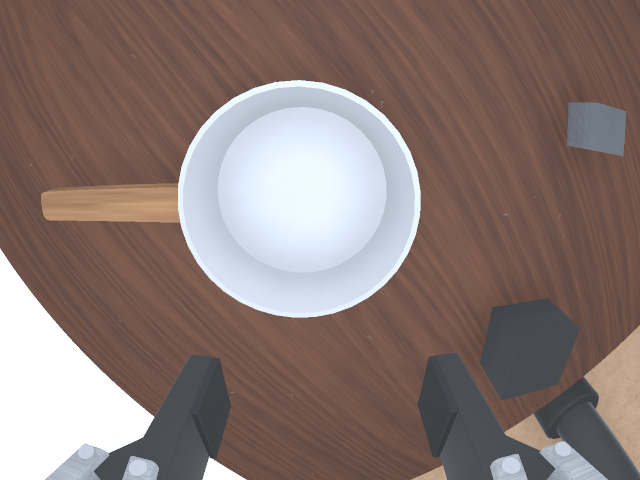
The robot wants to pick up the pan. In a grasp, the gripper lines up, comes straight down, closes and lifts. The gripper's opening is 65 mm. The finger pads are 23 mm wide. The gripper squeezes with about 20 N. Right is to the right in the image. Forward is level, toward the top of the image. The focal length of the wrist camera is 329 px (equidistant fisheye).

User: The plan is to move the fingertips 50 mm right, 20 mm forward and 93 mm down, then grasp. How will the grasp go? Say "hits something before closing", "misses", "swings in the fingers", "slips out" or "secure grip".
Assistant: misses

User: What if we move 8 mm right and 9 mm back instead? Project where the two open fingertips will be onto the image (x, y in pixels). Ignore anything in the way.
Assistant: (253, 402) and (440, 397)
